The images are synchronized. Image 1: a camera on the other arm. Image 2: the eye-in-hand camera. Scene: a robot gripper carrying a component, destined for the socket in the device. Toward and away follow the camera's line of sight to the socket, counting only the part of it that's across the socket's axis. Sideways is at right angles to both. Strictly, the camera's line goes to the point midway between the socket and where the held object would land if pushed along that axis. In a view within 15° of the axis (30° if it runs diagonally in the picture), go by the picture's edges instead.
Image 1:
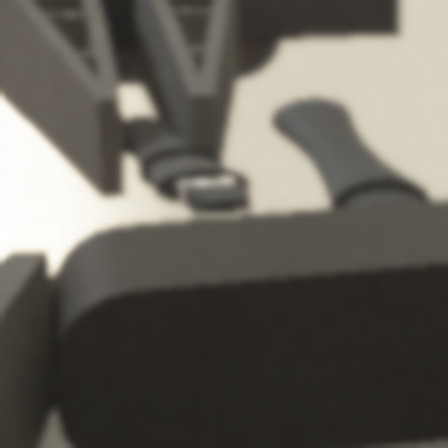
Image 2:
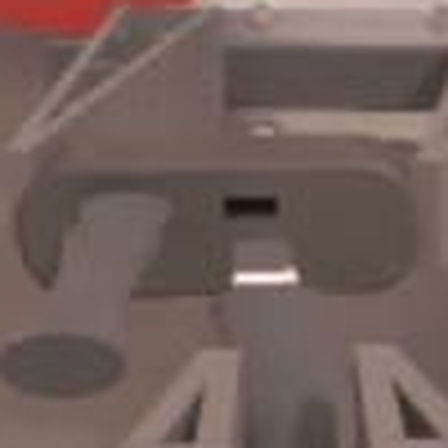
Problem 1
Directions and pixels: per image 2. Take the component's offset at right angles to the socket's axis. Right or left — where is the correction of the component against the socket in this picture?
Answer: Left
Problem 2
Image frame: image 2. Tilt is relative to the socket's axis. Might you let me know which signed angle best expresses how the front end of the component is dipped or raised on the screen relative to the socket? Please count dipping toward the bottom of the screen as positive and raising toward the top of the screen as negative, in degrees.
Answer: -8°
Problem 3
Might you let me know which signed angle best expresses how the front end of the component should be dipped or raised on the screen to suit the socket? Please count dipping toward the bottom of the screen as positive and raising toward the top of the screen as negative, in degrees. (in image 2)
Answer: +8°
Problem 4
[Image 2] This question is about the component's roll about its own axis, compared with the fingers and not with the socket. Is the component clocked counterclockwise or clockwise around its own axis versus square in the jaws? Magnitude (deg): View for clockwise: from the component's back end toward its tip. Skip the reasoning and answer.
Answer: 0°
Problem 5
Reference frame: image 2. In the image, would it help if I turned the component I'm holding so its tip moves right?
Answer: Yes
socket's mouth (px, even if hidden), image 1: (268, 263)
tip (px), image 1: (227, 206)
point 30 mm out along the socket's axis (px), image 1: (223, 173)
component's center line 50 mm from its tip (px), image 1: (154, 147)
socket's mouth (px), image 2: (250, 207)
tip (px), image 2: (260, 247)
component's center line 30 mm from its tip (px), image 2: (279, 385)
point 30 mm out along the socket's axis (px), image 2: (243, 284)
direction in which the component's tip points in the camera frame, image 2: [-0.09, -0.40, 0.91]
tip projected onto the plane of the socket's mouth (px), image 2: (262, 206)
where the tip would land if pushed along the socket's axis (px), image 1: (253, 263)
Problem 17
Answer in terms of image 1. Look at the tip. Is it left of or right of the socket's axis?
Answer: left
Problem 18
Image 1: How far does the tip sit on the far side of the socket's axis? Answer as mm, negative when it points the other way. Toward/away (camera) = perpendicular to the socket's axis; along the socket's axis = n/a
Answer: -1
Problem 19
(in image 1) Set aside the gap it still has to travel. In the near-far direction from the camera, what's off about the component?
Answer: It's too near the camera.
